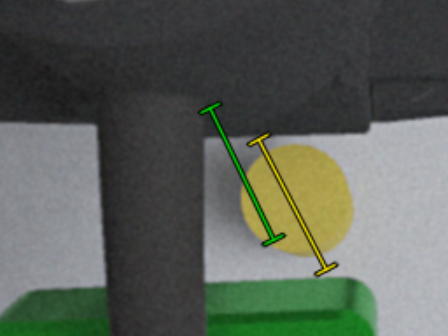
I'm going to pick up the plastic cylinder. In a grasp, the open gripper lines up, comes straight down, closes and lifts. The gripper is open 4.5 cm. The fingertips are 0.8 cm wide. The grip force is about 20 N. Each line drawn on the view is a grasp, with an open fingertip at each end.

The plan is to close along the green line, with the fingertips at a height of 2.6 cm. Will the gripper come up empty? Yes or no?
Yes
